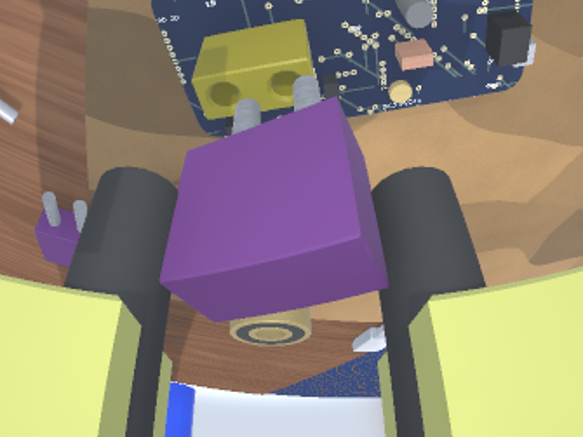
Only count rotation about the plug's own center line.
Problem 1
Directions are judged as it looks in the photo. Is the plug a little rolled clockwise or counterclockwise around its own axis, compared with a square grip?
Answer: counterclockwise

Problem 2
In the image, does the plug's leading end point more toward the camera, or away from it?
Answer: away

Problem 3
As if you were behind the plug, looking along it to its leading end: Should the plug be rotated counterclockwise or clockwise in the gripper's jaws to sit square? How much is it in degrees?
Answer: 26° clockwise

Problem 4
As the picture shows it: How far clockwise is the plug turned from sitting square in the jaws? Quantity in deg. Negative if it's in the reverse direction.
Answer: -26

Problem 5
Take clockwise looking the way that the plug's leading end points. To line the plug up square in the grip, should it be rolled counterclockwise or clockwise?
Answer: clockwise
